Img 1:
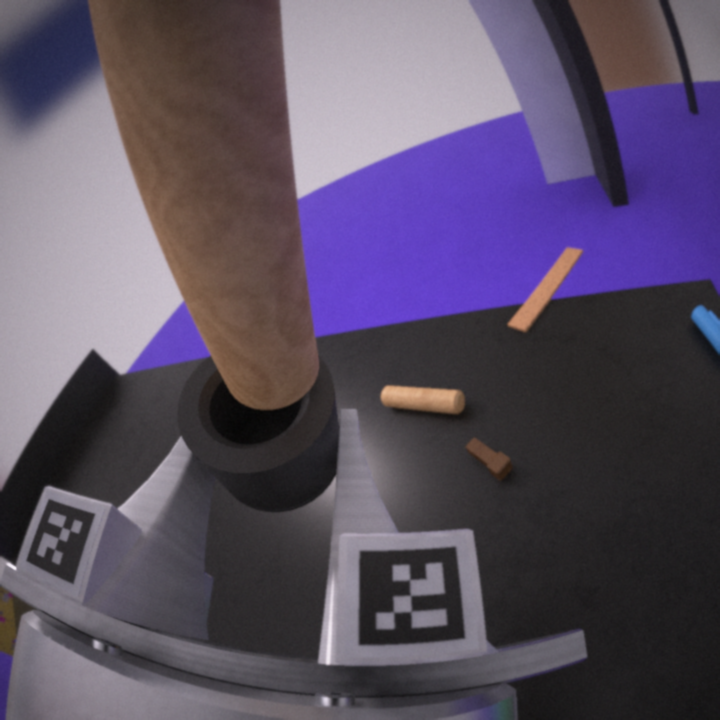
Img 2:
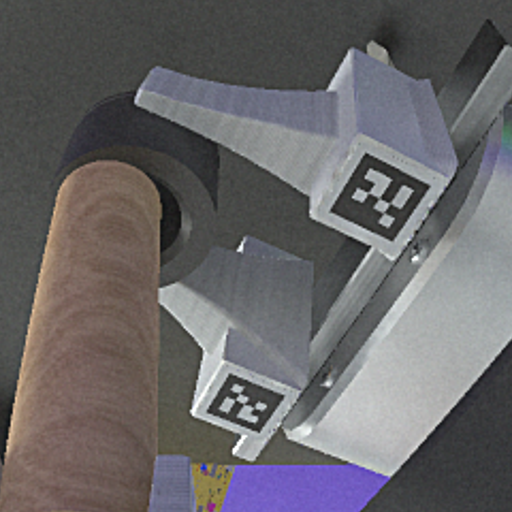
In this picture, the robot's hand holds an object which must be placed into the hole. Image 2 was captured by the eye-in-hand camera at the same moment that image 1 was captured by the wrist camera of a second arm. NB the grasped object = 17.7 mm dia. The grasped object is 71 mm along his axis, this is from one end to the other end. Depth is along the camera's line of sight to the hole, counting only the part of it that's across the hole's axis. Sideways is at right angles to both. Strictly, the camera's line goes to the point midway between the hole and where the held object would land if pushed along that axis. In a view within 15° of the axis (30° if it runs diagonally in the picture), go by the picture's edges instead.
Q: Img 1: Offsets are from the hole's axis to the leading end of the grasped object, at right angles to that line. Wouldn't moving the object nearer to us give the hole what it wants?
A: Yes
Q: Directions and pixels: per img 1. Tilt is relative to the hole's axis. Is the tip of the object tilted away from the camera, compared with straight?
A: Yes
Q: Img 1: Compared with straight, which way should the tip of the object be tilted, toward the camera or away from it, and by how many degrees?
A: Toward the camera, 4°
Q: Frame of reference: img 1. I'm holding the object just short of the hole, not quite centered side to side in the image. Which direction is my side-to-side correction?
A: Leftward.
